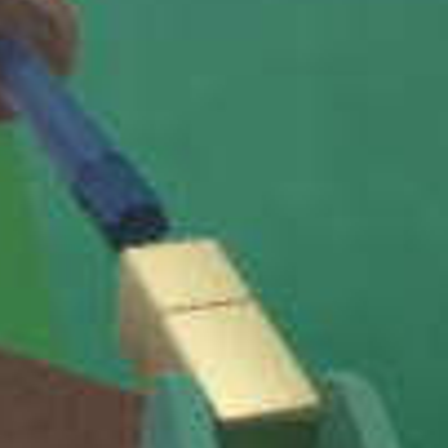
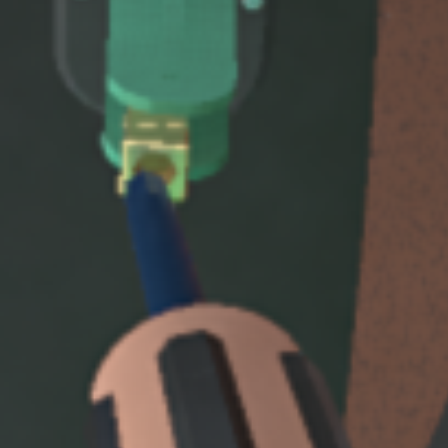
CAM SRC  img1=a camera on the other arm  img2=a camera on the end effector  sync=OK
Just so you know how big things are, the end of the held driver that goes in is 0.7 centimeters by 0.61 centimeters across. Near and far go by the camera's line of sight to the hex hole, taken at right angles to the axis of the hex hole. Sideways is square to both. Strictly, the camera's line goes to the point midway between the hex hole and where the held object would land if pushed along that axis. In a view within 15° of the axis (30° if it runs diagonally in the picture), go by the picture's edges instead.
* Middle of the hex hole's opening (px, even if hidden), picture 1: (164, 287)

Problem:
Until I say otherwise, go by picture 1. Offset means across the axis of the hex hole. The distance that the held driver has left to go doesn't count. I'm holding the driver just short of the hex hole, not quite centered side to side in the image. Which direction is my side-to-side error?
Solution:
Rightward.
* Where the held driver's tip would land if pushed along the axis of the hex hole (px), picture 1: (166, 275)
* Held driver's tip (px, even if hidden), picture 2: (145, 189)
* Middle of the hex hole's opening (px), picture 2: (154, 171)

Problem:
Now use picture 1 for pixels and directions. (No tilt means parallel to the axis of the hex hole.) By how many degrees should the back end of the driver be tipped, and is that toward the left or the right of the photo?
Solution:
3°, toward the right.
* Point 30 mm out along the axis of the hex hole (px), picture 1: (72, 135)
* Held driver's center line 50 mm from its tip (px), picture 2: (190, 356)
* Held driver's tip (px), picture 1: (138, 228)
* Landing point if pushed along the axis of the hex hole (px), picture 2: (145, 171)

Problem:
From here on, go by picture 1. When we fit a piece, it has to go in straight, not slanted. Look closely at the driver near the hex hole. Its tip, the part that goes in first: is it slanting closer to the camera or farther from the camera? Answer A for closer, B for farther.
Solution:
A

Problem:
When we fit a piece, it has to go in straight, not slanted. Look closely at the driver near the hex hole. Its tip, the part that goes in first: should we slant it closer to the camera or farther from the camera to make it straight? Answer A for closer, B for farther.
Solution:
B
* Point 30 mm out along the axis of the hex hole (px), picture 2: (153, 249)

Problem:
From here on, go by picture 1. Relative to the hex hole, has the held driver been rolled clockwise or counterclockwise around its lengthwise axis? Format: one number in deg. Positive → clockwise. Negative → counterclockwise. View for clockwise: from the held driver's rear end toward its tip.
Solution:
20
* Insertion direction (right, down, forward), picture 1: [0.22, 0.64, -0.74]

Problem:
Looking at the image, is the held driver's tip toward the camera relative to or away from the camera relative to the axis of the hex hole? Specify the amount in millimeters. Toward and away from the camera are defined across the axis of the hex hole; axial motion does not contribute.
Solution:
Toward, 1 mm

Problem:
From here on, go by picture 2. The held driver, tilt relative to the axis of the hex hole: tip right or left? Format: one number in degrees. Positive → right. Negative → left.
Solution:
-7

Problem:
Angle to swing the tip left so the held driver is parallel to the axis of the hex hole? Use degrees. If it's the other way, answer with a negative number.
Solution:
-7

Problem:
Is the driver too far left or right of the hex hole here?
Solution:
left

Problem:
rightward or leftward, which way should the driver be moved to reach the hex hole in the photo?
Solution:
rightward
